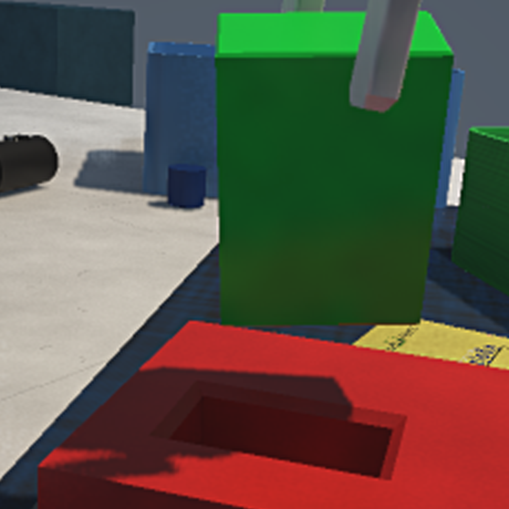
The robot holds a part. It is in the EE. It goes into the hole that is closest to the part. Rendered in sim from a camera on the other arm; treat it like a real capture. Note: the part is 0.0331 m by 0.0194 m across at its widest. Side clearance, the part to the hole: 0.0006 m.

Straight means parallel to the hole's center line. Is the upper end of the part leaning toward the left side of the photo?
Yes
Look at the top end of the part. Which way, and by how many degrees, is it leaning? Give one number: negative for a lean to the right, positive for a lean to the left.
+2°
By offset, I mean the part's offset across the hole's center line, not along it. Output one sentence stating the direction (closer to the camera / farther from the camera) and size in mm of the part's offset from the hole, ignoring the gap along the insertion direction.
The part is 15 mm farther from the camera.
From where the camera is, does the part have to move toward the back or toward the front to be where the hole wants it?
front
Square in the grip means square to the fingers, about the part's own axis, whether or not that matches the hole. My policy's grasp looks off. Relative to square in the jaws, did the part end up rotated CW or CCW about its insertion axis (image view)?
CW
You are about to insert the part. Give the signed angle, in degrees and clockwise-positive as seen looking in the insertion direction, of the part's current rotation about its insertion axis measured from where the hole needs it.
-16°
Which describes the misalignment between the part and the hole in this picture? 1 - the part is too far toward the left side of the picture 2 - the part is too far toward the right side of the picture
2
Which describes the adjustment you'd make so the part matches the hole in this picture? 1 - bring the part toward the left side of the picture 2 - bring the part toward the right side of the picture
1
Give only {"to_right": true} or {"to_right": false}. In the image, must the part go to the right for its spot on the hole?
{"to_right": false}
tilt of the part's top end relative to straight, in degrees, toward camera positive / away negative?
+16°
